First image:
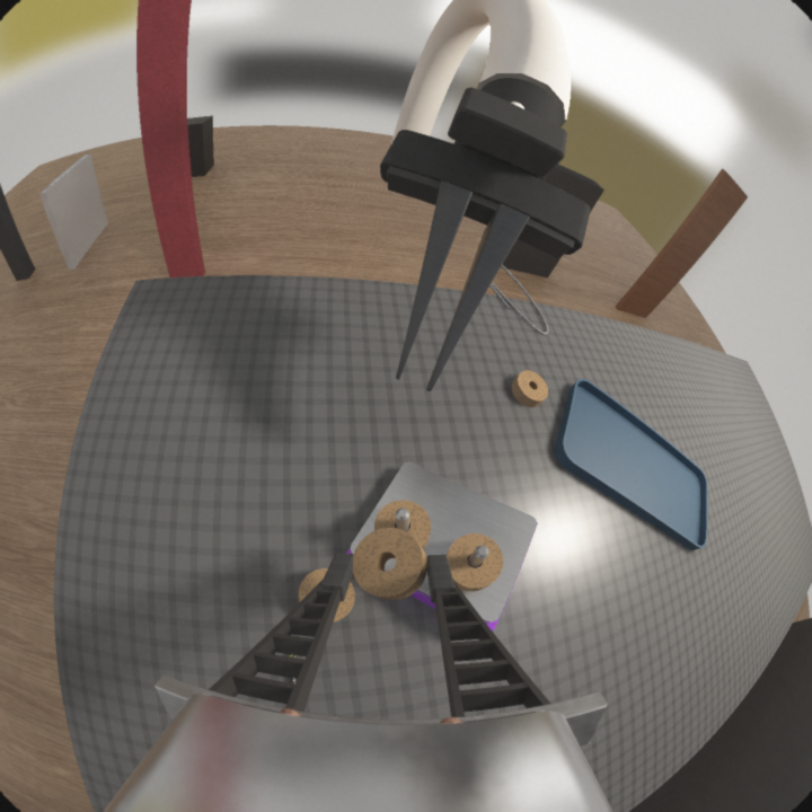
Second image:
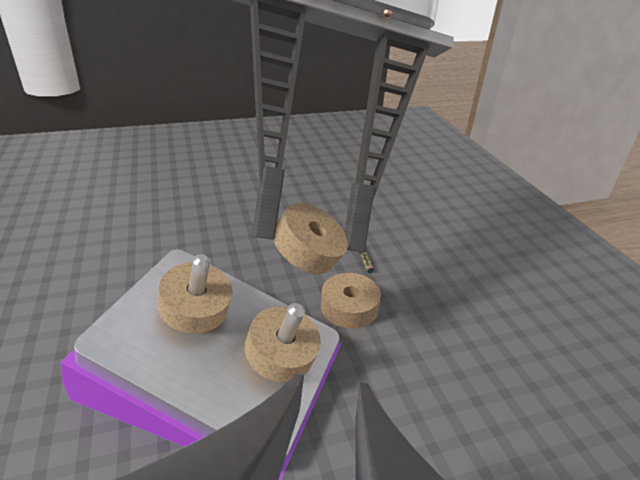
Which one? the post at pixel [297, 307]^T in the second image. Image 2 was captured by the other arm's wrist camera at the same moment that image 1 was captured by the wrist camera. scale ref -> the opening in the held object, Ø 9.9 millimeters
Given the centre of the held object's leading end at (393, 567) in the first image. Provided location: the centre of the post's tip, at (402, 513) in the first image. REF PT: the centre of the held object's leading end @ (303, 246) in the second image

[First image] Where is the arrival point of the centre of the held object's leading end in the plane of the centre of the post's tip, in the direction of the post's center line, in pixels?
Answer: (394, 569)
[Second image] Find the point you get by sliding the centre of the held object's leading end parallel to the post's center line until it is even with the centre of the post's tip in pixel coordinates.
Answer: (300, 256)
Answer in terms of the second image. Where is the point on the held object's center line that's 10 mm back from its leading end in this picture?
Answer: (314, 232)
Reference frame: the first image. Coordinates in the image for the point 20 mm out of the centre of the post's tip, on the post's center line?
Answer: (402, 499)
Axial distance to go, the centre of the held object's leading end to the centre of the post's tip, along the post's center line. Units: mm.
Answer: 7 mm
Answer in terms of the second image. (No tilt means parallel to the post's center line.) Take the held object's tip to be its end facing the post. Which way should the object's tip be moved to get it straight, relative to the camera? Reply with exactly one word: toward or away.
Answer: away
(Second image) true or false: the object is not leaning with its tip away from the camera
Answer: true
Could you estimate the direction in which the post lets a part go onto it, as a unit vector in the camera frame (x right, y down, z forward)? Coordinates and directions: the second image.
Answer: [-0.29, 0.71, 0.63]
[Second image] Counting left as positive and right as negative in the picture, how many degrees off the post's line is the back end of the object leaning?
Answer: -13°
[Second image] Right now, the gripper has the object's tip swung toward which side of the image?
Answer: Left
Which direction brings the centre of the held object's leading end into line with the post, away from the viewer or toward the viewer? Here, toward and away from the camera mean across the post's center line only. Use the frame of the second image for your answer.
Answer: Toward
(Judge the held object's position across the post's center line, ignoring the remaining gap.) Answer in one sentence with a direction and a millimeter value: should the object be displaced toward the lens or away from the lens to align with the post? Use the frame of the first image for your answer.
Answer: It should be displaced 33 mm away from the lens.
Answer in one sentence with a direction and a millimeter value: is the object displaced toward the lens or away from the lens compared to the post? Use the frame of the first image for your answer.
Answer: It is displaced 33 mm toward the lens.
